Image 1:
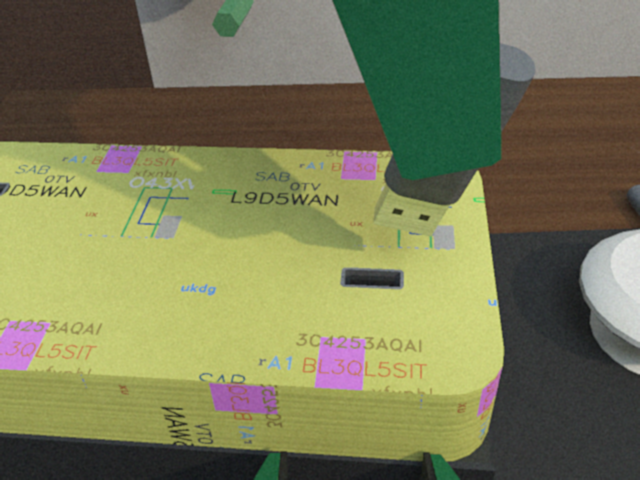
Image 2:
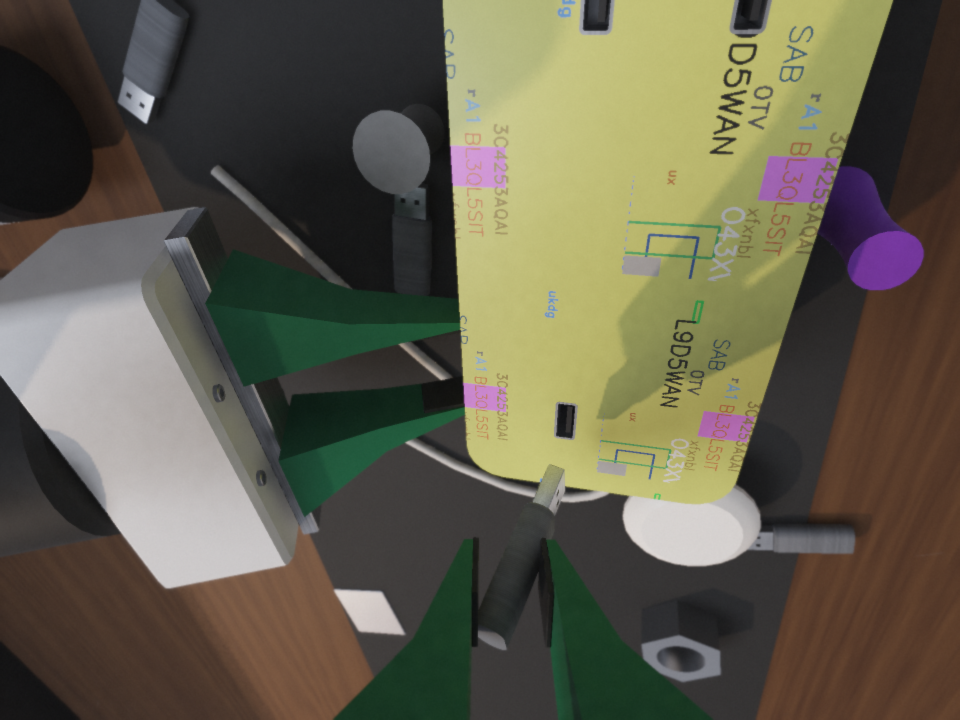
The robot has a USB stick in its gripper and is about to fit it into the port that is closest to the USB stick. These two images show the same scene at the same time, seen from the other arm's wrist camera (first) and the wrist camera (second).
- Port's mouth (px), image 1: (372, 278)
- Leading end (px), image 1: (402, 222)
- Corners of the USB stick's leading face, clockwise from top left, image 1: (374, 206), (431, 219), (431, 237), (372, 224)
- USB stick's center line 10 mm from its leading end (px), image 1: (418, 192)
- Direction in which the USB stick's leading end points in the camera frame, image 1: [-0.20, 0.54, 0.82]
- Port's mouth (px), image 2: (565, 421)
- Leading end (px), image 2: (557, 477)
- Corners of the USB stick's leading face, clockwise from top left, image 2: (548, 463), (565, 468), (565, 491), (549, 485)
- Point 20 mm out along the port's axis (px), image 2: (557, 471)
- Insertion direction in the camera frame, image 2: [0.22, -0.56, 0.80]
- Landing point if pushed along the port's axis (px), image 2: (563, 436)
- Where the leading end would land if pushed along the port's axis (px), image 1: (399, 280)
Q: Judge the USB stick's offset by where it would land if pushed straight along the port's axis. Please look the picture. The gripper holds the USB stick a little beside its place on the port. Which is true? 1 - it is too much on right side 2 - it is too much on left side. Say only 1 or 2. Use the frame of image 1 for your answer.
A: 1
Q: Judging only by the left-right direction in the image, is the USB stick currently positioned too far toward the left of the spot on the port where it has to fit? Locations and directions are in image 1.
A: No
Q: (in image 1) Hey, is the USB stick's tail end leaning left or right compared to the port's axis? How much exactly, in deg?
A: Right, 14.9°
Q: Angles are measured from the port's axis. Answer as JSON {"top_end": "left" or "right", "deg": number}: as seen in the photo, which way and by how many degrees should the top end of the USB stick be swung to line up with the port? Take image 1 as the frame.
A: {"top_end": "left", "deg": 14.9}
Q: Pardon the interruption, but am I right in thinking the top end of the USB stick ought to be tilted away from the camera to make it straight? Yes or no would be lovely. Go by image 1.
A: Yes
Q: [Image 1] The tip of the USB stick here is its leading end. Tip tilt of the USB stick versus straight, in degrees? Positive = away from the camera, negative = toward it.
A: +13.5°
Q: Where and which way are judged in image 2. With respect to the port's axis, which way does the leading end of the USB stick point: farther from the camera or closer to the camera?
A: Closer
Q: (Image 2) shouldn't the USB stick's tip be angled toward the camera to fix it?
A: no
